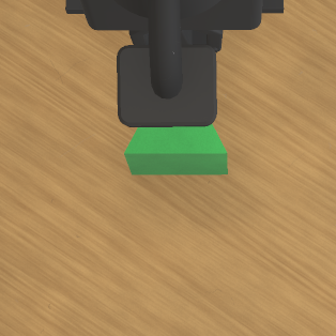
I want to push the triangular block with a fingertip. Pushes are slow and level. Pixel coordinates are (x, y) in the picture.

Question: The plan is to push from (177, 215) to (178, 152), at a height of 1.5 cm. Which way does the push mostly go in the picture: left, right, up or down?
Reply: up

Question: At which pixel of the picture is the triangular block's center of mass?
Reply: (178, 132)

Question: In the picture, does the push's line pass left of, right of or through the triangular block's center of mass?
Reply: Through it

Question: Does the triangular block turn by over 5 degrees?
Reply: No.
